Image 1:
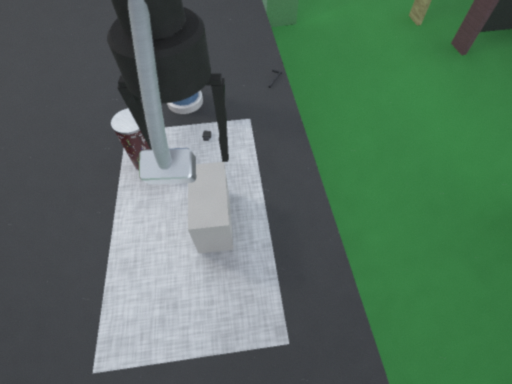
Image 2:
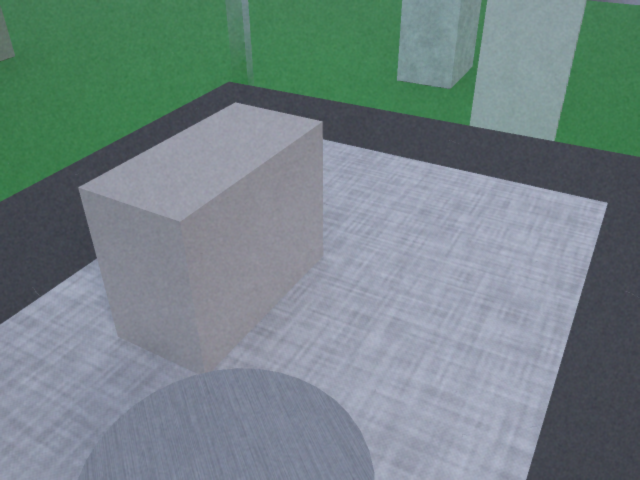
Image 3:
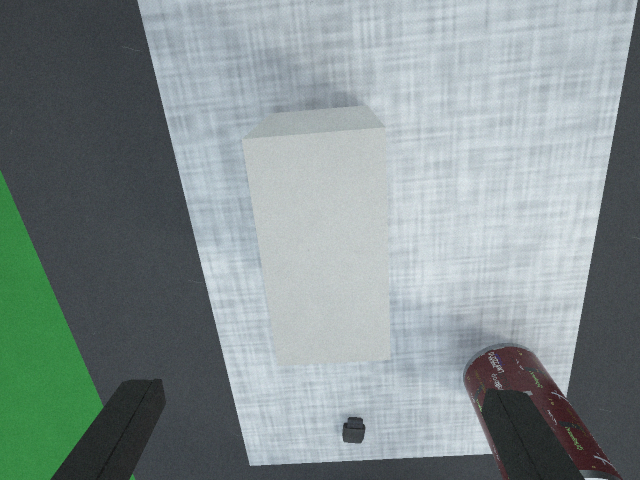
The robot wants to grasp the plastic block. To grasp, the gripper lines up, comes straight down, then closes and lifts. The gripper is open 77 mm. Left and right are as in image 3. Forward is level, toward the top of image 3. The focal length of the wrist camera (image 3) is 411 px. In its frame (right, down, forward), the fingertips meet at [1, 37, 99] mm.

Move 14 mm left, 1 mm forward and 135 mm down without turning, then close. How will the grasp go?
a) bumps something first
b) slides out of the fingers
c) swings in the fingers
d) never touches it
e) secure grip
a

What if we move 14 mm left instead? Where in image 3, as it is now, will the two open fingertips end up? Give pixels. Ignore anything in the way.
[107, 389] and [424, 398]

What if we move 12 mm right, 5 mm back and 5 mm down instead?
[221, 391] and [520, 400]

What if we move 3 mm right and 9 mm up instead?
[165, 418] and [511, 429]

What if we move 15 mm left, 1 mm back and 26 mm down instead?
[146, 329] and [402, 336]
